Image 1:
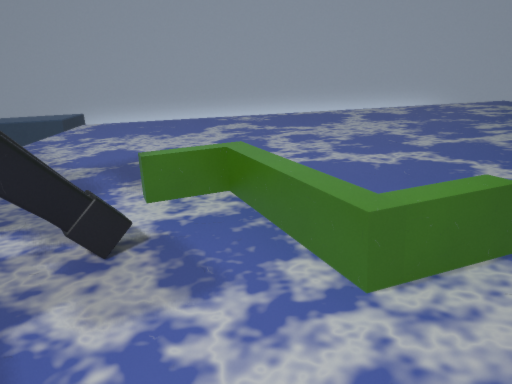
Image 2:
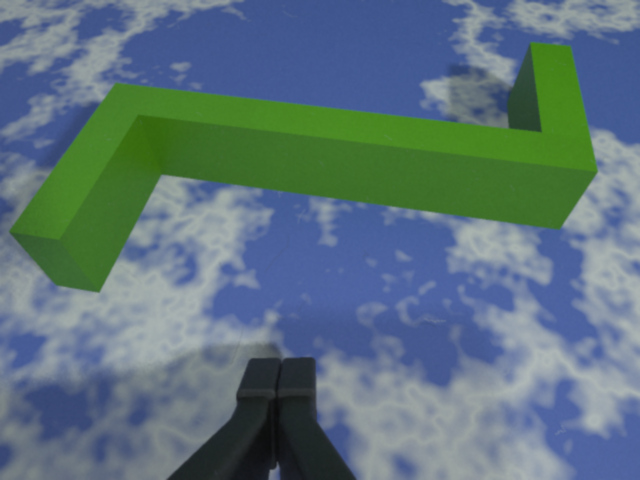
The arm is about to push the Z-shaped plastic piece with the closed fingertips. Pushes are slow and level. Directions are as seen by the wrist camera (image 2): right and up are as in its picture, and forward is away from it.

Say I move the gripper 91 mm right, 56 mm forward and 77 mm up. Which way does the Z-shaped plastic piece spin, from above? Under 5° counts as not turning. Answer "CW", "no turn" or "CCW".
CCW
